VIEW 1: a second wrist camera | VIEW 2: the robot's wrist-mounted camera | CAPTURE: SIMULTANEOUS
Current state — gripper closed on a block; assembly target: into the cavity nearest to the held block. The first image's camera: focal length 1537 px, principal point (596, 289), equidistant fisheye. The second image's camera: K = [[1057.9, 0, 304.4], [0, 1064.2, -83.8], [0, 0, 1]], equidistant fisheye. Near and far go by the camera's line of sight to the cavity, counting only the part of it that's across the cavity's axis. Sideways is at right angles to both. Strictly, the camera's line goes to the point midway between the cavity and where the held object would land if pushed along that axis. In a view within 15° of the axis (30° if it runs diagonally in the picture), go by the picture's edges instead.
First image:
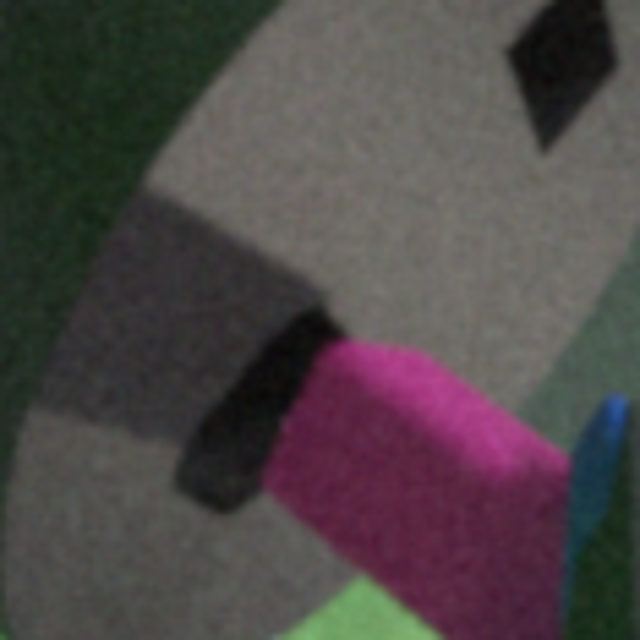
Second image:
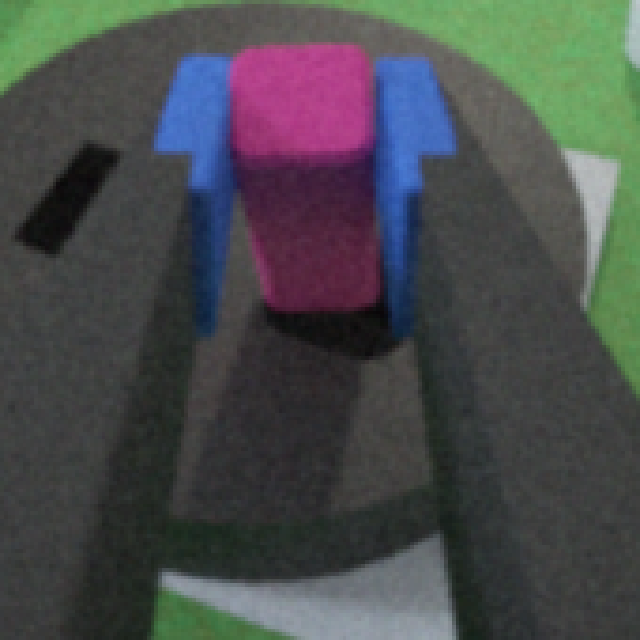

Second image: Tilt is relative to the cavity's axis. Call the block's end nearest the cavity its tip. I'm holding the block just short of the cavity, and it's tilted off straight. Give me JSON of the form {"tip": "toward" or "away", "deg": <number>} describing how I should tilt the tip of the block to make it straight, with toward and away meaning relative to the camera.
{"tip": "toward", "deg": 11}

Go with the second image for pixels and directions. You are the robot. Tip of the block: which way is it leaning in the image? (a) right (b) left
a

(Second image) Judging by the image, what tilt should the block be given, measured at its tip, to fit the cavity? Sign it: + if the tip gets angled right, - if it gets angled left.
-4°

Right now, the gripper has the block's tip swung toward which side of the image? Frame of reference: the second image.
Right

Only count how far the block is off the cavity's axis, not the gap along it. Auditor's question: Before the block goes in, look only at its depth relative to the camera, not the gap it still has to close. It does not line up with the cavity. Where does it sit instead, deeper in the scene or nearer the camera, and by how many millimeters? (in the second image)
Deeper in the scene, 1.2 mm

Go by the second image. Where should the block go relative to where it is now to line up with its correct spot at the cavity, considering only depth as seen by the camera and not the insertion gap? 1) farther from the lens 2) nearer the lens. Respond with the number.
2

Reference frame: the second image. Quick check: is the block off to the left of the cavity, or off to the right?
It's off to the left.

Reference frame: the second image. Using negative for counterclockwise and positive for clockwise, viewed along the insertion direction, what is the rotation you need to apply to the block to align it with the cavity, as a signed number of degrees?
+22°

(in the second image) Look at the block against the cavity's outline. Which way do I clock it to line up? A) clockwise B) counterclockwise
A
